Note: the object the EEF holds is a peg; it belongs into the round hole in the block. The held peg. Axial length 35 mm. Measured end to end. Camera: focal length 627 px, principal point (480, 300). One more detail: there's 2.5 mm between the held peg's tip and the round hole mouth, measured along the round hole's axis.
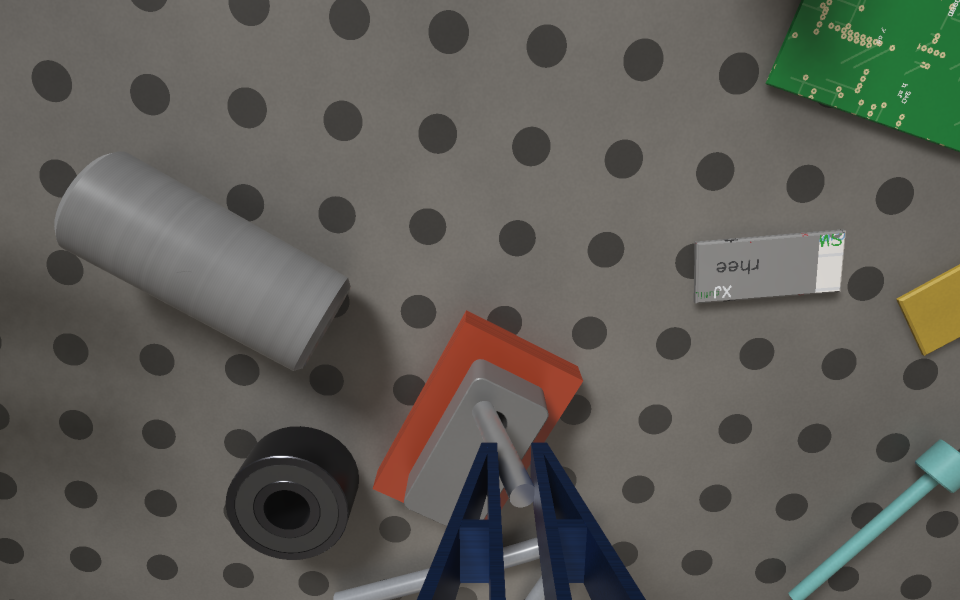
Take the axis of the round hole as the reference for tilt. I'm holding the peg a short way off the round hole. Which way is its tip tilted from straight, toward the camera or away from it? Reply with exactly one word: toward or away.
toward
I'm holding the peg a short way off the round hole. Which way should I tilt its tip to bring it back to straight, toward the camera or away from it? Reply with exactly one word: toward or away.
away
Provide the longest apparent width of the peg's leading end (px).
23 px
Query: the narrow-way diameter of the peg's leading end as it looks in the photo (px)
19 px
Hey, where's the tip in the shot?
(483, 411)
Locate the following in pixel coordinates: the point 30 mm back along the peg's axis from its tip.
(516, 482)
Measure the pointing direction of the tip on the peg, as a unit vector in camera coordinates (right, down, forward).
[-0.24, -0.36, 0.90]
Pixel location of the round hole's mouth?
(493, 423)
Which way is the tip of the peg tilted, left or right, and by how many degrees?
Left, 14 degrees
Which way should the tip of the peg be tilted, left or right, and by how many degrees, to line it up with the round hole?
Right, 14 degrees
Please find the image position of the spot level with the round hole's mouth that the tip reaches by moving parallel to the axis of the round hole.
(482, 406)
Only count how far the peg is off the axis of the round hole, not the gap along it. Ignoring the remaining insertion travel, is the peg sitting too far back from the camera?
No.
